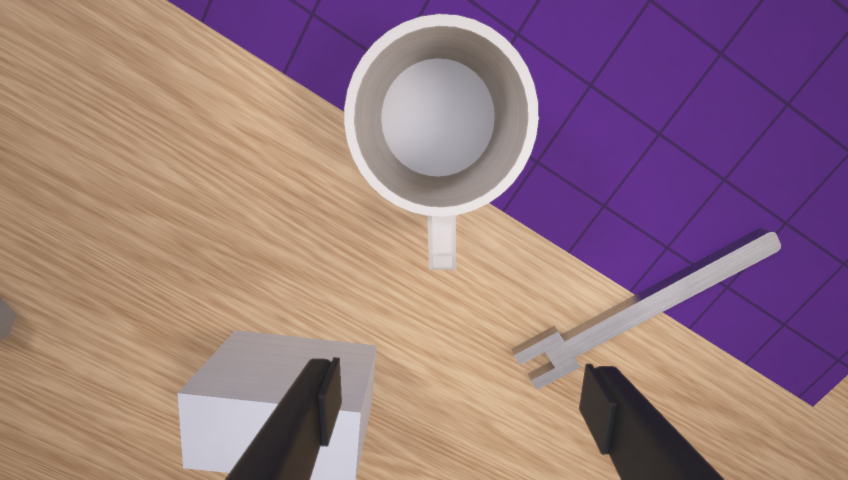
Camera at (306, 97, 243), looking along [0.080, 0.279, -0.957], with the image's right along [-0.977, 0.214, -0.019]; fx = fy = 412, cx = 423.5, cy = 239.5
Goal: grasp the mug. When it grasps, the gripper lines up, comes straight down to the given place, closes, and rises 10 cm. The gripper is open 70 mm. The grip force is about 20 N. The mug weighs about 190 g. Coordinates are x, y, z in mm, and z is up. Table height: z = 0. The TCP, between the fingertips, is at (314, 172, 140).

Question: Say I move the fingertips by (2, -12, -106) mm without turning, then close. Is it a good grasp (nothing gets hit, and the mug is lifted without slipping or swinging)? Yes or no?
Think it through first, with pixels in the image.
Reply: Open fingertips: (373, 239) and (505, 242)
Their height above the table: 34 mm
Way in: clear.
The fingers overlap it by 42 mm from their tips.
Width at the pads: 11 mm
Once gripped, the pads press on it head-on.
Weight: about 190 g
Center of mass: (439, 134), 52 mm horizontally from the middle of where it's gripped
The pads can hold that.
Answer: Yes

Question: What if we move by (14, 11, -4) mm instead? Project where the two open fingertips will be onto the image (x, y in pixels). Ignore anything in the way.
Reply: (311, 410) and (535, 416)

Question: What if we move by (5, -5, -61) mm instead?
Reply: (356, 285) and (519, 289)

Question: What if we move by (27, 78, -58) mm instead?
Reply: (357, 450) and (501, 454)

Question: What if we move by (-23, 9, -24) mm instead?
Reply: (426, 348) and (627, 353)
